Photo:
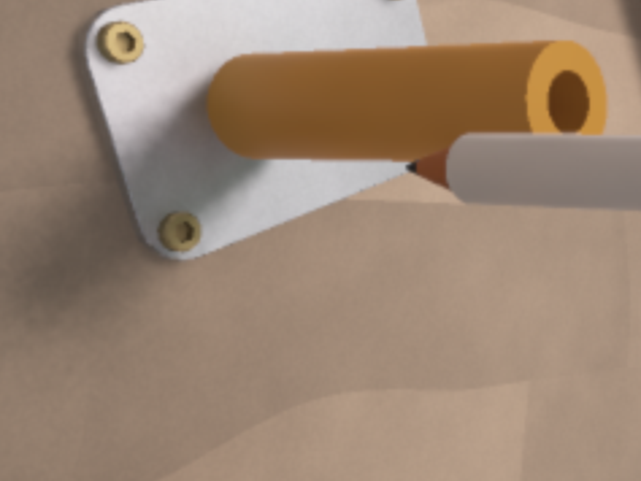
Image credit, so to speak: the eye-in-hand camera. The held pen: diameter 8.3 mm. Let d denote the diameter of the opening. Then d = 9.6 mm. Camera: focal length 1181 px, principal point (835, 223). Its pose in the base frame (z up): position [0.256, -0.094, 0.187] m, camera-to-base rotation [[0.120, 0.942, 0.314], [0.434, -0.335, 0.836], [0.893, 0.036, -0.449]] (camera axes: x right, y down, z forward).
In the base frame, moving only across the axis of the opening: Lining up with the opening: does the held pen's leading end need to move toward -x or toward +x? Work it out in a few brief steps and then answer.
Move toward the bottom of the picture ≈ -8.7 mm, along [0.96, -0.27, 0.00]
Move away from the viewer ≈ 34.9 mm, along [0.27, 0.96, 0.00]
x: -8.7 × 0.96 + 34.9 × 0.27 = 1.1 mm
Final answer: +x

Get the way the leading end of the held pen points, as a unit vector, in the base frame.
[0.00, 0.00, -1.00]

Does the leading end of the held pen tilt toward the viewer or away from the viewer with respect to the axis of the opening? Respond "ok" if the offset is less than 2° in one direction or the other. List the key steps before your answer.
If it were straight, the held pen would be seen about 43° from end-on
It's seen about 43° from end-on
Its back end leans 43 - 43 = 0°
Final answer: ok

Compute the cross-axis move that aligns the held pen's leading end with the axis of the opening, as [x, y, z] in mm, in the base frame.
[1.0, 36.0, 0.0]

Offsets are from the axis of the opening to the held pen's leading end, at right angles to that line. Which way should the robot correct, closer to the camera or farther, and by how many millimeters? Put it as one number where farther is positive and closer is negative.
+34.9 mm

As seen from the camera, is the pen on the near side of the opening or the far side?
near

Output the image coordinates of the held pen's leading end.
(408, 167)

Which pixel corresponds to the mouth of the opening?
(568, 102)

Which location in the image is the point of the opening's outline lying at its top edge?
(568, 70)

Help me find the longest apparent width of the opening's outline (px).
64 px

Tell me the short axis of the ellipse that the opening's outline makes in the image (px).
42 px

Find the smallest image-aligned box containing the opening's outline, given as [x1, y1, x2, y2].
[547, 70, 589, 134]

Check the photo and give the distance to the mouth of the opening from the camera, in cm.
18.1 cm

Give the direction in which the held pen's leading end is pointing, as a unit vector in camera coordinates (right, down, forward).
[-0.89, -0.04, 0.45]

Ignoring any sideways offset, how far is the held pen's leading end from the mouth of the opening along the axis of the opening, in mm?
3.9 mm

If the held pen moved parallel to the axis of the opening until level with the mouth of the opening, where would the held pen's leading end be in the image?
(385, 167)

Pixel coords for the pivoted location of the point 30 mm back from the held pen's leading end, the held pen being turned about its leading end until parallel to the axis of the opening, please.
(607, 171)
